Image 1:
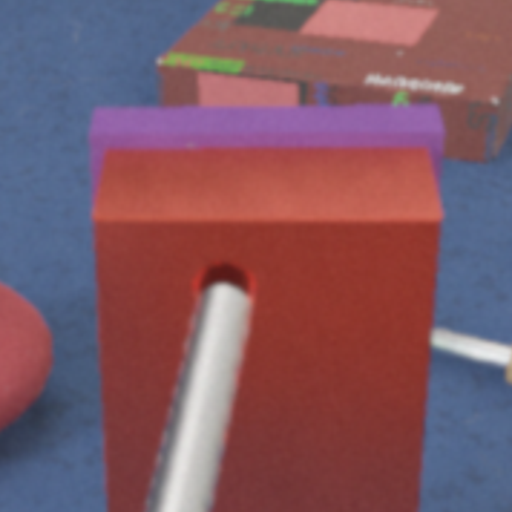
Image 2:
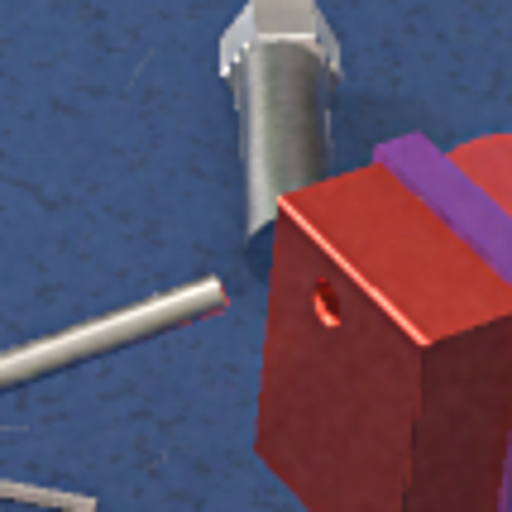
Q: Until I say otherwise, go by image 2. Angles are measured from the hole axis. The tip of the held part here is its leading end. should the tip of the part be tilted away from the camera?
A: yes
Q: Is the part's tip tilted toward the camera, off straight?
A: Yes.
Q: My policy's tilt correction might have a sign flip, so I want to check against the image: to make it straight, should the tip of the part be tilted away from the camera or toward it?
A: The tip should be tilted away from the camera.
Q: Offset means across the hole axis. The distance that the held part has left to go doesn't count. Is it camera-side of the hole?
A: Yes.
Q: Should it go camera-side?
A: No.
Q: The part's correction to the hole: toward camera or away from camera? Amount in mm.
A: Away from camera, 8.2 mm.
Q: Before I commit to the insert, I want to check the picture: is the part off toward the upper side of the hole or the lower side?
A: It's off toward the upper side in the picture.
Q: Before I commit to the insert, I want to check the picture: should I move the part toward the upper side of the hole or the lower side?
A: Move it toward the lower side in the picture.
